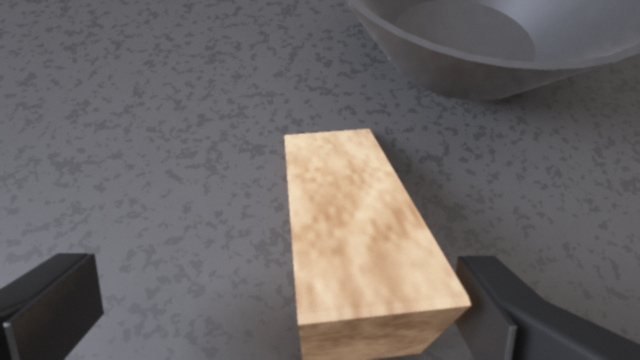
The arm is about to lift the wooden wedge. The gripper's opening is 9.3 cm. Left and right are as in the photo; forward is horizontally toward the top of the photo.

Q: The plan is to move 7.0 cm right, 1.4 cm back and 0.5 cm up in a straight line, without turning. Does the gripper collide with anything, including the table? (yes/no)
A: yes
